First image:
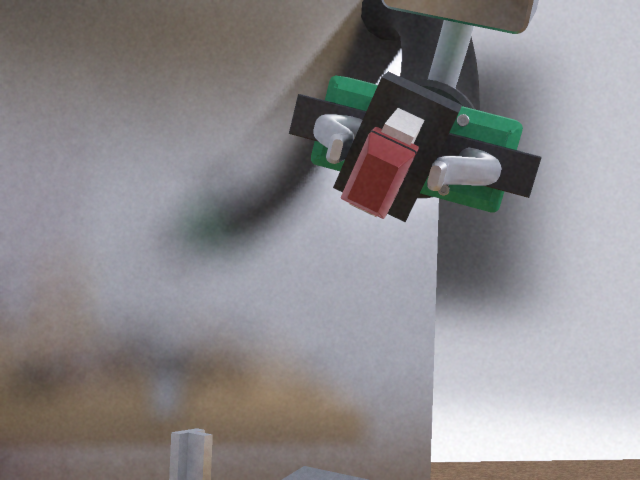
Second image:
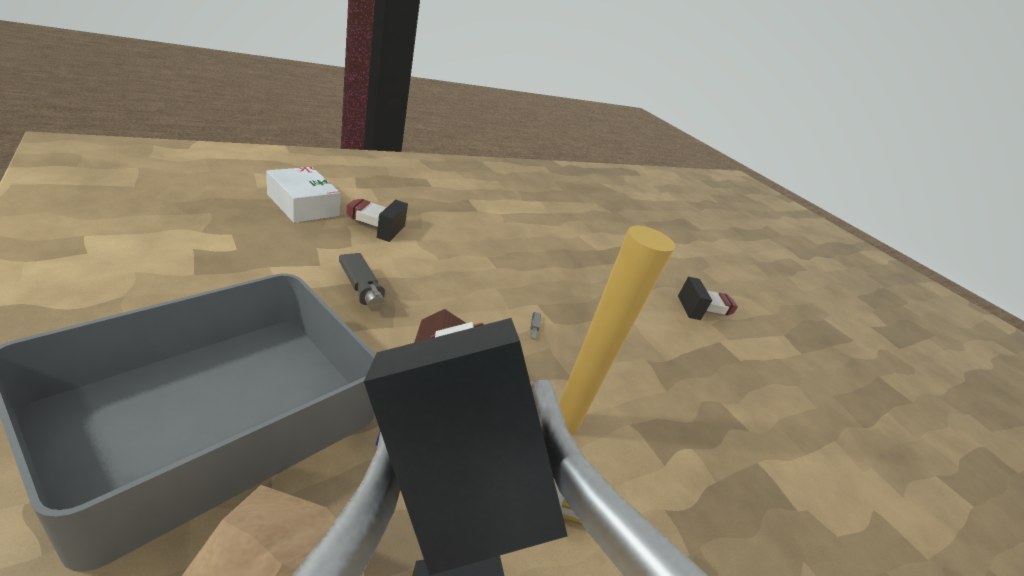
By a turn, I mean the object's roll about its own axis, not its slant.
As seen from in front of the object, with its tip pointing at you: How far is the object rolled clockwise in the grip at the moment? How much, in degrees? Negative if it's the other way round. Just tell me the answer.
11
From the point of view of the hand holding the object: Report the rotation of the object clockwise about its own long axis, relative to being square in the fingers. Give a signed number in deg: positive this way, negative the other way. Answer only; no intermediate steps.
-11
